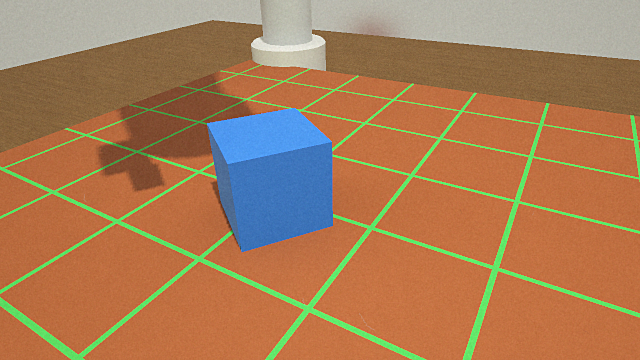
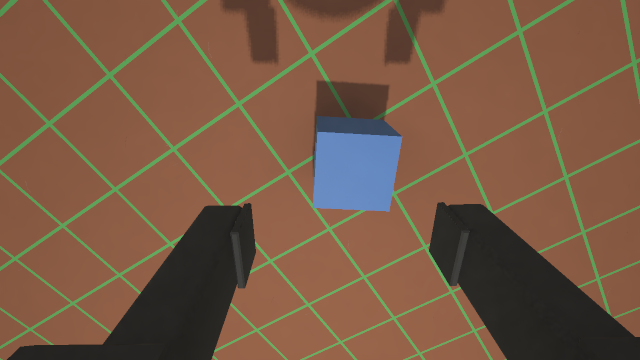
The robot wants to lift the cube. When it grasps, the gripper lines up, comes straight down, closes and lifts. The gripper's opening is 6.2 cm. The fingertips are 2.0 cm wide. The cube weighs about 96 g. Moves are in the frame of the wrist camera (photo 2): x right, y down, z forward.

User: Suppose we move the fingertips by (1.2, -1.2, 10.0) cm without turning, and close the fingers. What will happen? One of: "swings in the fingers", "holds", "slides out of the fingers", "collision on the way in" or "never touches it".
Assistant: holds

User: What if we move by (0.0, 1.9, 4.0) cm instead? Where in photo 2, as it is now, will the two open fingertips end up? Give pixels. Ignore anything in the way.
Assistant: (272, 254) and (400, 253)

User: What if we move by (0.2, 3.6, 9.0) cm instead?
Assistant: (287, 260) and (382, 260)

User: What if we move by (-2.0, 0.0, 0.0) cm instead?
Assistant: (195, 228) and (374, 227)

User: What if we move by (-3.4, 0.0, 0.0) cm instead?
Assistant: (154, 228) and (334, 227)
